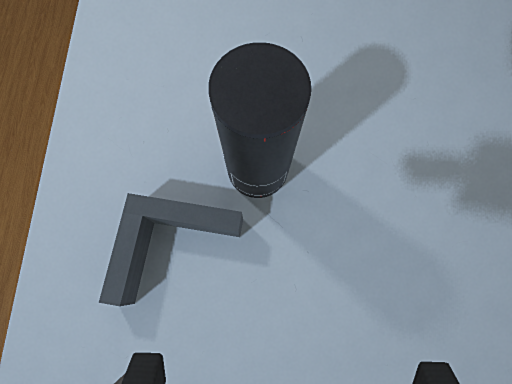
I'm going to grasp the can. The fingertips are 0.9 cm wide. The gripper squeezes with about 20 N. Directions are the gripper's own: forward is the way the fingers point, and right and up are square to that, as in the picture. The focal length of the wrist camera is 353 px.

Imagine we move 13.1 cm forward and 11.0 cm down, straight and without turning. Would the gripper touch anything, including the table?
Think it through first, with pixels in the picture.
Path of the gripper's tip: (289, 371) to (267, 315)
Height above the table: 19.0 cm to 1.9 cm
Nothing is in the way.
Answer: No.

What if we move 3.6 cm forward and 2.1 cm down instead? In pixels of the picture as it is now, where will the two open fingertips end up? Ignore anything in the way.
(192, 324) and (366, 330)

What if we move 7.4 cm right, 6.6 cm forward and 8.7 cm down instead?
(342, 374) and (467, 378)

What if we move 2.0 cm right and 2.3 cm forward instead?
(243, 308) and (448, 314)

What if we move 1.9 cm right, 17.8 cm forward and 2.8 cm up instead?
(252, 116) and (350, 118)
